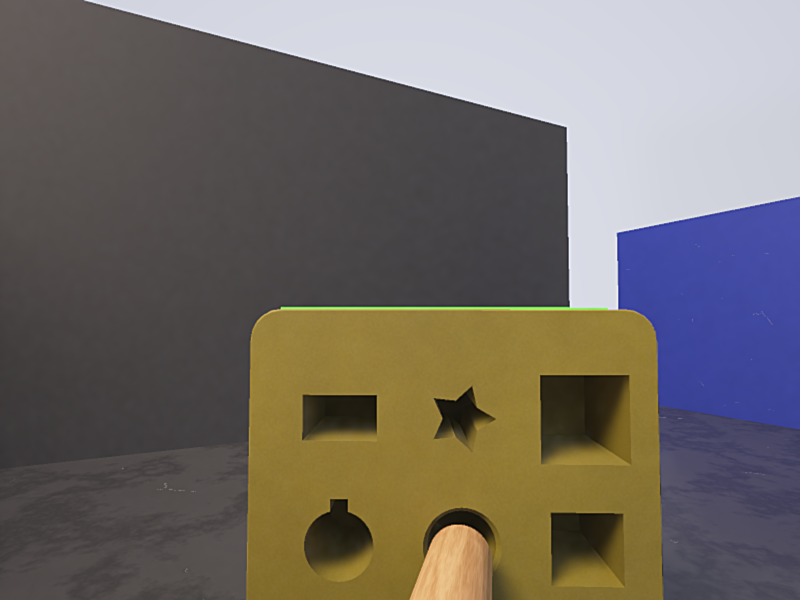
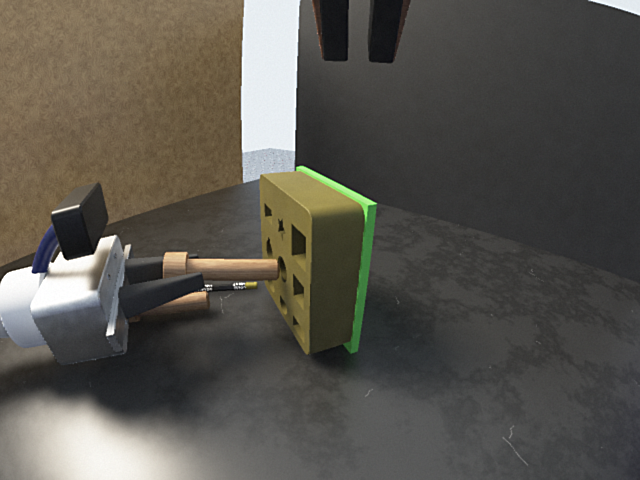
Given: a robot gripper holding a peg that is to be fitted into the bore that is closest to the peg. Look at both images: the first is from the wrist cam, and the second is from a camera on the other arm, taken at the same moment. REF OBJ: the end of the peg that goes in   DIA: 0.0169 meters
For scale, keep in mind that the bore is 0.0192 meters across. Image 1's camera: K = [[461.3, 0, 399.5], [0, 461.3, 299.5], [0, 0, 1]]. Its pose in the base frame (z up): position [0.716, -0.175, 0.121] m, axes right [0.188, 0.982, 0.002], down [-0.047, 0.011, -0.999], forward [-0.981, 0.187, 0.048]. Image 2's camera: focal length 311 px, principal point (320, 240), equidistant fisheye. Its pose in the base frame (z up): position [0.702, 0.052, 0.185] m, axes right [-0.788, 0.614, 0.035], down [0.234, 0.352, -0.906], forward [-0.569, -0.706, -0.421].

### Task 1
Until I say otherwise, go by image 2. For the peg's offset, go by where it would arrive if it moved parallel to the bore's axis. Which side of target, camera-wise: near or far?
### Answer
Far.
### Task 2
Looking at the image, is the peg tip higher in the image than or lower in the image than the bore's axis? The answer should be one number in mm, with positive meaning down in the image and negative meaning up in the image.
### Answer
0.2
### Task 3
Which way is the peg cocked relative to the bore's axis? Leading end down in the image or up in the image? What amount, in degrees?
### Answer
11 deg down
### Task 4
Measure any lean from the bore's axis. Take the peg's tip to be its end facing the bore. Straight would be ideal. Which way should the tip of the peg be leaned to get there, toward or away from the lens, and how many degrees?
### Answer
Away from the lens, 5°
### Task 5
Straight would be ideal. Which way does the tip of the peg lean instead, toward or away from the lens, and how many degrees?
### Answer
Toward the lens, 5°
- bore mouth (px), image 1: (462, 547)
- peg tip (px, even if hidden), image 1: (460, 555)
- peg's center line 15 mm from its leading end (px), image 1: (456, 579)
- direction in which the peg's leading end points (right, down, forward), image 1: [0.20, 0.15, 0.97]
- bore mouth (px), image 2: (282, 269)
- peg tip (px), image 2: (278, 270)
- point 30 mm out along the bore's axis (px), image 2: (246, 276)
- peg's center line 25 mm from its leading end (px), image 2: (247, 270)
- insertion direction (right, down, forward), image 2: [0.90, -0.15, 0.40]
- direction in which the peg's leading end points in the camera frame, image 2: [0.95, 0.02, 0.30]
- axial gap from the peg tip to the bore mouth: 3.0 mm
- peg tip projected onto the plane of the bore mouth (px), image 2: (281, 269)
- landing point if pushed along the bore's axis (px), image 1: (459, 550)
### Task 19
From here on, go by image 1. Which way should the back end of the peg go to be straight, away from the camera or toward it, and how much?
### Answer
Away from the camera, 8 degrees.
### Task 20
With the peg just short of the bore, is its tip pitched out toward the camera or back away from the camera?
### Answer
Back away from the camera
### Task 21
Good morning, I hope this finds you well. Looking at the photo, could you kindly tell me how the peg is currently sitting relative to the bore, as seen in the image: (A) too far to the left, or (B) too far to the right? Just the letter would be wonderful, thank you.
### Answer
A
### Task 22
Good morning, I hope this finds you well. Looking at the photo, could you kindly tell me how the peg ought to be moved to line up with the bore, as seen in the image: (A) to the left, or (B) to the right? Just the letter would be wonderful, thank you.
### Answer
B
